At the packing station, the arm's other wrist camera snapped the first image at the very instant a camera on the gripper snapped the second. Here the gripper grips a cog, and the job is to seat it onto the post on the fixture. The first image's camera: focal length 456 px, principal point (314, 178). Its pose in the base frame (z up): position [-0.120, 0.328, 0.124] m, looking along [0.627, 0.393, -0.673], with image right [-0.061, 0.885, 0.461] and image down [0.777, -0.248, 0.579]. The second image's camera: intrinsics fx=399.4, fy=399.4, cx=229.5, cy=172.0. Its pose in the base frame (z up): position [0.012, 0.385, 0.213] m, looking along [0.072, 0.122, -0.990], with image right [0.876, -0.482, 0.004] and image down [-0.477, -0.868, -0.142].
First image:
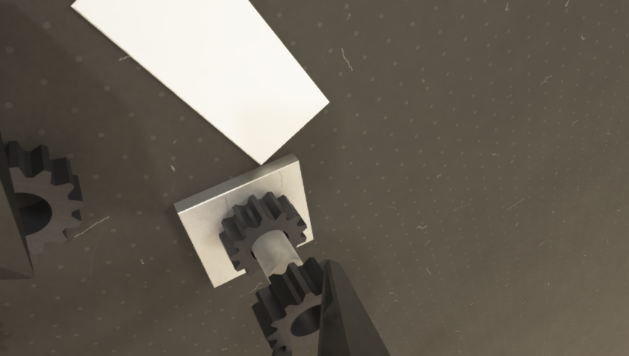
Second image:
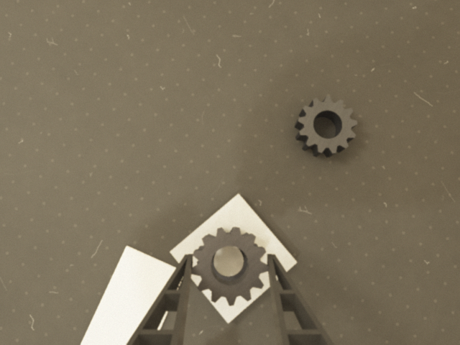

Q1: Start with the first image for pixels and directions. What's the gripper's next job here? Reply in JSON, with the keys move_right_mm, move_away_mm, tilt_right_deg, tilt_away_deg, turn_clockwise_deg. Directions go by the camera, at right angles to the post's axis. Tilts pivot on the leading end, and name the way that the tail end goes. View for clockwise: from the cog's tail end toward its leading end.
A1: {"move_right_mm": 0.4, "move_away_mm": -0.2, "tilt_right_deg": 1, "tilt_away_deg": 0, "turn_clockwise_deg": 0}
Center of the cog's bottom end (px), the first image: (295, 290)
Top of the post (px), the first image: (286, 273)
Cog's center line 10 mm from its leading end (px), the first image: (308, 314)
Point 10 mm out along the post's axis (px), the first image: (299, 294)
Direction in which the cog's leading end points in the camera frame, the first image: [-0.45, -0.58, 0.68]
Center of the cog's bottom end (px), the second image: (229, 262)
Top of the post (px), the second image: (228, 260)
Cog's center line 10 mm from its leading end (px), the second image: (229, 265)
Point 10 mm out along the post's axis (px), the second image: (228, 262)
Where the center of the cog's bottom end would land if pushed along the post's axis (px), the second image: (229, 261)
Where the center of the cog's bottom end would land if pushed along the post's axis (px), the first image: (285, 274)
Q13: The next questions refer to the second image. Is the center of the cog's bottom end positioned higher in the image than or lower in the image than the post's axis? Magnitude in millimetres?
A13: Lower, 0.2 mm
